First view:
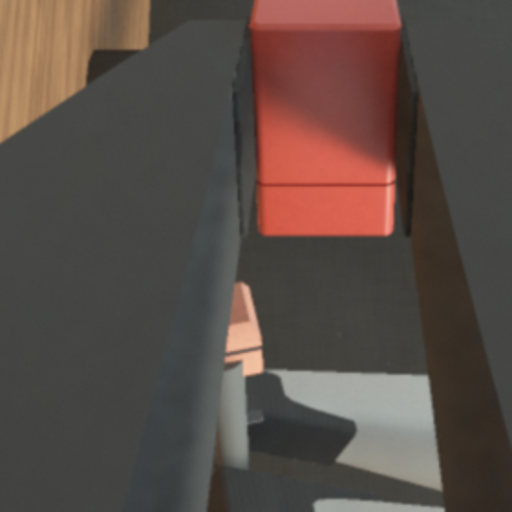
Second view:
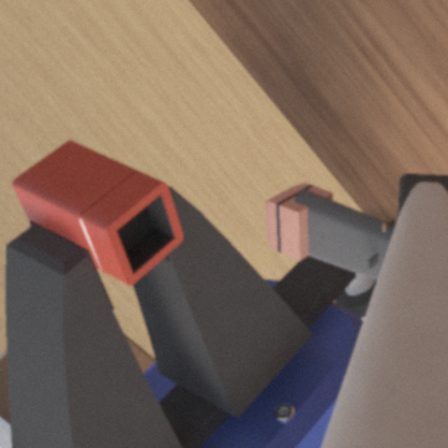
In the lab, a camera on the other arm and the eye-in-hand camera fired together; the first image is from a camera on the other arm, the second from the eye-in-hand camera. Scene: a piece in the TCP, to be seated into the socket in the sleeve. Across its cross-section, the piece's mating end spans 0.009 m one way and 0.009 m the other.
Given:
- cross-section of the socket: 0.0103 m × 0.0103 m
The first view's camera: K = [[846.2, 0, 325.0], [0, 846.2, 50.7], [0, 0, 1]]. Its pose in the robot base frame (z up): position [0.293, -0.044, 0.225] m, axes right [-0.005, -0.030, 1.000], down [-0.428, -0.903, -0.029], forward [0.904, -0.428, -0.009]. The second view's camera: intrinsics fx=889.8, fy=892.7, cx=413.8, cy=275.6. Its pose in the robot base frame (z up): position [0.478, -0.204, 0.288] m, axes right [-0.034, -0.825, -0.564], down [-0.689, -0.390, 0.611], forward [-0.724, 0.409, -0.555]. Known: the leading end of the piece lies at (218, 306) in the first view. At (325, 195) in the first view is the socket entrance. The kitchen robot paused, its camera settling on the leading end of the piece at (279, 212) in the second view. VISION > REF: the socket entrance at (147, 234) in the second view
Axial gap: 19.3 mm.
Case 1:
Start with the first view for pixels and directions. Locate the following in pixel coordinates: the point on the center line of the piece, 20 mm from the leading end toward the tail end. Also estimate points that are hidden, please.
(227, 412)
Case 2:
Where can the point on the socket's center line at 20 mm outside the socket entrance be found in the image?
(325, 331)
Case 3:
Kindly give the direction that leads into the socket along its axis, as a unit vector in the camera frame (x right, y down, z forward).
[0.00, -0.90, -0.43]
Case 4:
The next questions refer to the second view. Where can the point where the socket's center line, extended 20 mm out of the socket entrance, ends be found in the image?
(234, 277)
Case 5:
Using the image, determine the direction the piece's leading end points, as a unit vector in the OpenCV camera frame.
[-0.84, -0.33, 0.44]
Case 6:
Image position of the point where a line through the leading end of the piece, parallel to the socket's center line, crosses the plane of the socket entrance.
(195, 175)
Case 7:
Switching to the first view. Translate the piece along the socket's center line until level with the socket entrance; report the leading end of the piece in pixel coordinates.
(209, 178)
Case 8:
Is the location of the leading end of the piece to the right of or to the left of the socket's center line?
left
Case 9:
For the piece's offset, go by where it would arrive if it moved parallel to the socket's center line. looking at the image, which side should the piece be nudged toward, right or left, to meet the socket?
right
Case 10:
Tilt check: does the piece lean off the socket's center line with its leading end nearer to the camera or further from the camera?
nearer
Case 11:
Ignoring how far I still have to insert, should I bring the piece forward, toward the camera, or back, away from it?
I should bring it forward.
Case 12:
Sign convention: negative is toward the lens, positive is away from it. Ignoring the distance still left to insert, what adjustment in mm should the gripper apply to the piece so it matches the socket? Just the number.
-4.7
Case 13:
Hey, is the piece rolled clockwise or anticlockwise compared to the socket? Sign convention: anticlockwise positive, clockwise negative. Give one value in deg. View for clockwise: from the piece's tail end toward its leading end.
-14
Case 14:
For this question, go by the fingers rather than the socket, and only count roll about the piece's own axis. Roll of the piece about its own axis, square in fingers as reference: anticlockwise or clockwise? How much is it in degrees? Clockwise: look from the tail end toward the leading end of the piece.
0°
